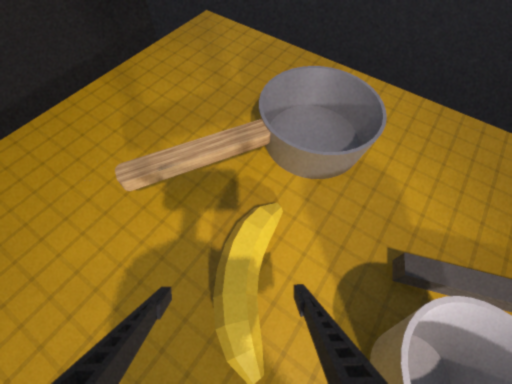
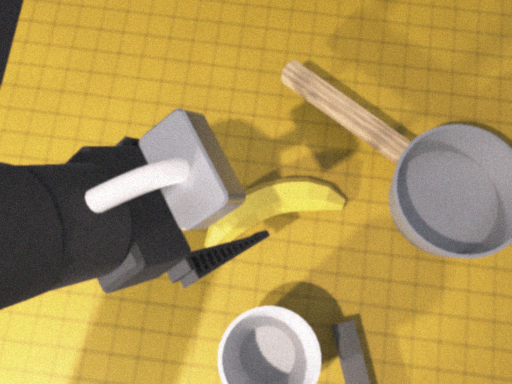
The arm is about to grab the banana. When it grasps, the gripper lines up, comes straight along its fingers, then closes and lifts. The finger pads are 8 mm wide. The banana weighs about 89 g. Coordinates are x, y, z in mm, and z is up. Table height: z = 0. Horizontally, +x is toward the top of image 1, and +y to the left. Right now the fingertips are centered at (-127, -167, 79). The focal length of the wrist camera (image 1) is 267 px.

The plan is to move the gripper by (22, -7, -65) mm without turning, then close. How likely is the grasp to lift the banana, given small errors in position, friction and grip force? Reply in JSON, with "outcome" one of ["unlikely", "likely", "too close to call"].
{"outcome": "likely"}
